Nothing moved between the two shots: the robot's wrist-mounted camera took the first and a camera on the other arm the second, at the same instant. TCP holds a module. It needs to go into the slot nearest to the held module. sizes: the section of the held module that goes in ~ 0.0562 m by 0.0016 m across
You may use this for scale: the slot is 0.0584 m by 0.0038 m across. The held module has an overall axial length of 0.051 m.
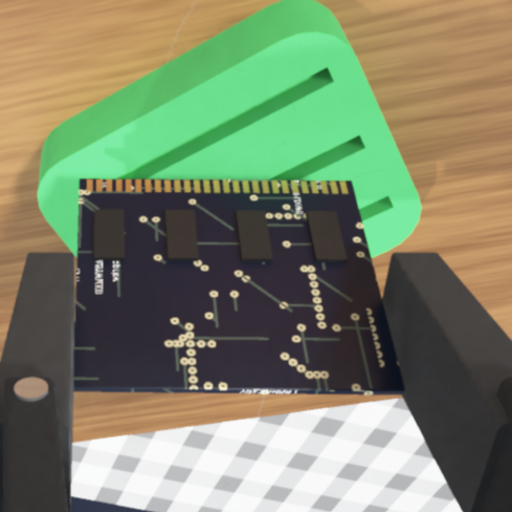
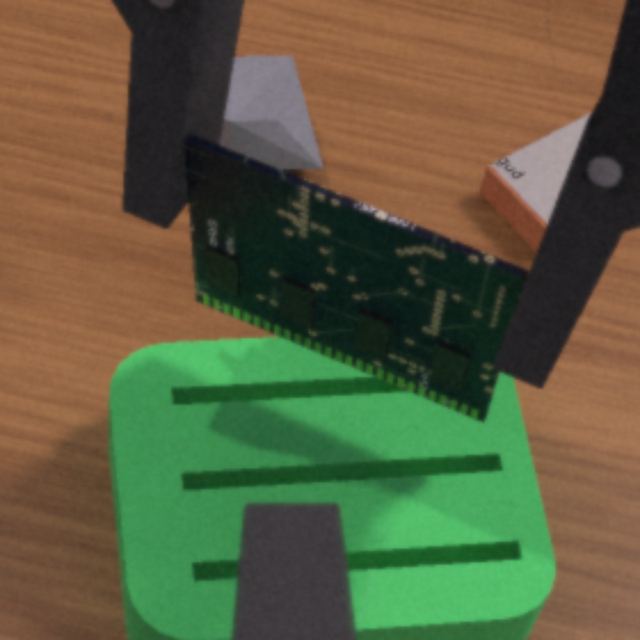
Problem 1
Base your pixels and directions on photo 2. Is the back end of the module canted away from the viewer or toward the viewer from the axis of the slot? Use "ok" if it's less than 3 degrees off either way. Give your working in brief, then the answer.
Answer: If it were straight, the module would be seen about 37° from end-on
It's seen about 27° from end-on
Its back end leans 37 - 27 = 10° toward the viewer, so its leading end points away from the viewer
Answer: Toward
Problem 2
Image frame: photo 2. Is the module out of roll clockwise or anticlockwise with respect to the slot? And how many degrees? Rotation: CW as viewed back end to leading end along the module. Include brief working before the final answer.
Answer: Across its leading end, its midline runs from (201, 300) to (481, 418)
Matched to the slot, that would run from (187, 374) to (491, 341)
So it's rolled about 32° clockwise
Answer: Clockwise, 32 degrees
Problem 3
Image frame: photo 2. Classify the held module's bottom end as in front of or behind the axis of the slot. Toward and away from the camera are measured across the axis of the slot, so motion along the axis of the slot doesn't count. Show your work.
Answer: Photo 2: leading end at (339, 358), slot at (329, 387)
Photo 1: leading end at (214, 181), slot at (203, 140)
Let g be the gap along the axis, d the offset away from photo 2's camera, and s the offset to the right in photo 2
s ≈ 0.8 mm
In photo 2 it looks 5.4 mm out along the axis: 0.59 g + 0.81 d = 5.4
In photo 1 it looks 8.7 mm out along the axis: 0.52 g - 0.85 d - 0.01 s = 8.7
Solving: g = 12.6 mm, d = -2.5 mm
Answer: In front
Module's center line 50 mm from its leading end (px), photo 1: (237, 386)
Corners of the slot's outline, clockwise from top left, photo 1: (85, 194), (327, 66), (334, 81), (93, 205)
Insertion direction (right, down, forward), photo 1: [0.01, -0.66, 0.75]
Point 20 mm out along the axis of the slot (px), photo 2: (342, 321)
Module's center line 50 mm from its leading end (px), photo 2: (353, 207)
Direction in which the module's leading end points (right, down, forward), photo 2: [0.03, 0.32, 0.95]
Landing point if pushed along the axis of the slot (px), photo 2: (330, 399)
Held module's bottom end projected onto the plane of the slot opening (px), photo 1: (208, 149)
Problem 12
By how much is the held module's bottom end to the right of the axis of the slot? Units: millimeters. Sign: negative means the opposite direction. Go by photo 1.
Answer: 0.8
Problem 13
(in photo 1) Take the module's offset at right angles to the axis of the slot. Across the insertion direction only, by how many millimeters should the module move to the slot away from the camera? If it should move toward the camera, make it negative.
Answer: -2.4 mm
